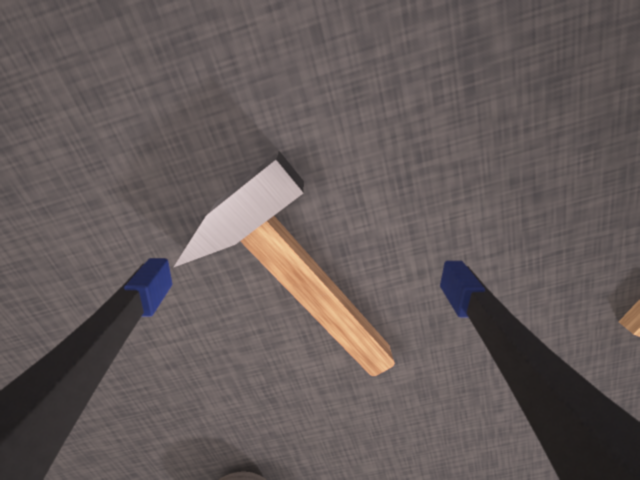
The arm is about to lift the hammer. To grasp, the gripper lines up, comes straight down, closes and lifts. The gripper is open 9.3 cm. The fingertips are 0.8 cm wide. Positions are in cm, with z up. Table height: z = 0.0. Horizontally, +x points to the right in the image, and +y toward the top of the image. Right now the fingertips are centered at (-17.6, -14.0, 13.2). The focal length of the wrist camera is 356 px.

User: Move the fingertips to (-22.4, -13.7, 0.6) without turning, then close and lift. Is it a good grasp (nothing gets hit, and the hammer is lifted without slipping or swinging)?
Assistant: No.
